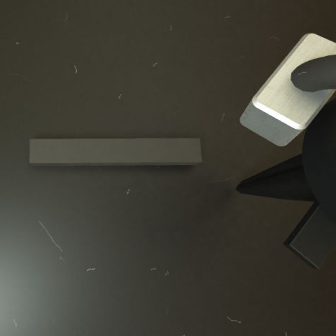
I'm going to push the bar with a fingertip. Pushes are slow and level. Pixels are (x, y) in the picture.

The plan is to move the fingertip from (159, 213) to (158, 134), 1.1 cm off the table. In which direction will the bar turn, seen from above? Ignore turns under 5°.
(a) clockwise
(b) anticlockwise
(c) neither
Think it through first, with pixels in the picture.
In the picture, it goes mostly up.
The center of mass is at (114, 152).
The push's line passes right of the center of mass.
Pushing up, right of the center of mass, turns it counterclockwise.
Answer: b
